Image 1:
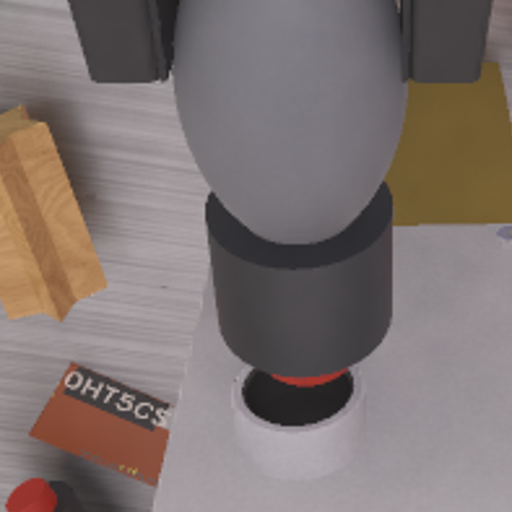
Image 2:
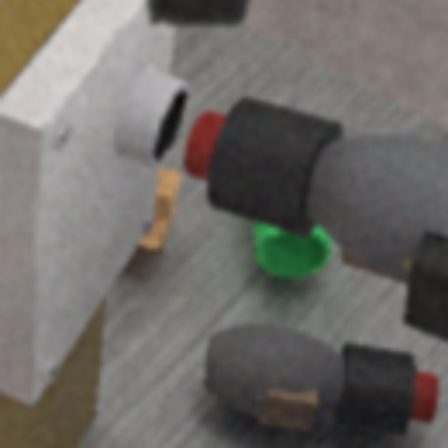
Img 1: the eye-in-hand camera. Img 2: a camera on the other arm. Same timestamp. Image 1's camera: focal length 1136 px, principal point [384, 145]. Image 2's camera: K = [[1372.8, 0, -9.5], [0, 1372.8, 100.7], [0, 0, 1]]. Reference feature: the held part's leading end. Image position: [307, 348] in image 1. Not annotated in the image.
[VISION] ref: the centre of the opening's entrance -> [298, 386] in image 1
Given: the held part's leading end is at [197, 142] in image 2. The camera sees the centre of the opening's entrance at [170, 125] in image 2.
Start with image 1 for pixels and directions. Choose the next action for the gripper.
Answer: Tilt the held part's back end 8° away from the viewer, pivoting on its tip. Shift the held part 1.6 mm to the left. Then push it straight in.
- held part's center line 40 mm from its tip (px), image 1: [291, 80]
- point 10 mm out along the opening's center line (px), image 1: [293, 324]
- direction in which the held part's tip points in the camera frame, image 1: [0.00, 0.80, 0.60]
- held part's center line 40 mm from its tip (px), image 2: [417, 208]
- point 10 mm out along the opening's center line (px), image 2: [221, 144]
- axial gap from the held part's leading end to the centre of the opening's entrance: 6.1 mm
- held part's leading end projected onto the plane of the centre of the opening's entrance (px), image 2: [167, 131]
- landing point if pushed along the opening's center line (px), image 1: [310, 386]
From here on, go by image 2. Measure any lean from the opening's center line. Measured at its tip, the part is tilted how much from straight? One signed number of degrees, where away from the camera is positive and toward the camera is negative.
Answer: +7°
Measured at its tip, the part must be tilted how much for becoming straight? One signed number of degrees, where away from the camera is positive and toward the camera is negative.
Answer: -7°
